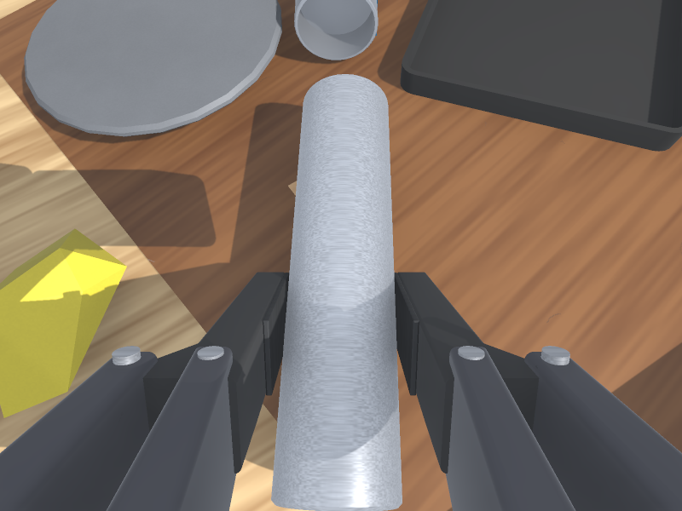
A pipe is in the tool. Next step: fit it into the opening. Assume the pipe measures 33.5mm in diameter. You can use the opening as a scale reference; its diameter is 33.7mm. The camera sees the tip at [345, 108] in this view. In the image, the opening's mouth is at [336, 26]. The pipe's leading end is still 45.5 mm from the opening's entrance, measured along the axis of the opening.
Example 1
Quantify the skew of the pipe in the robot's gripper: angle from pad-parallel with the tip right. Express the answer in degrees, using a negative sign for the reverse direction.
1
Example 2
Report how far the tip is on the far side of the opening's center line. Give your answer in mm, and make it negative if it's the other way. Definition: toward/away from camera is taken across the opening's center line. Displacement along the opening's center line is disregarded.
1.7
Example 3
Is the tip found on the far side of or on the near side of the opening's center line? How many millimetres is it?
far side, 1.7 mm
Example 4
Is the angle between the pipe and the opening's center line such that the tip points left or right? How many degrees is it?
right, 2 degrees
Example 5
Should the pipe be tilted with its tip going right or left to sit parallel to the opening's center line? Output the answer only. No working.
left
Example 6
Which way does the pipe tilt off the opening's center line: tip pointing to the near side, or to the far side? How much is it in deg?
far side, 1 degree
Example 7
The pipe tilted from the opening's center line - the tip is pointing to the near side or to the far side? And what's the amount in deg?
far side, 1 degree
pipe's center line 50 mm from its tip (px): [343, 217]
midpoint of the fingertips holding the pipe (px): [340, 300]
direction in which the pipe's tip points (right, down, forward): [0.02, -0.90, 0.44]
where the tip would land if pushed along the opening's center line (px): [344, 29]
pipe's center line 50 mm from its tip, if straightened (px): [346, 219]
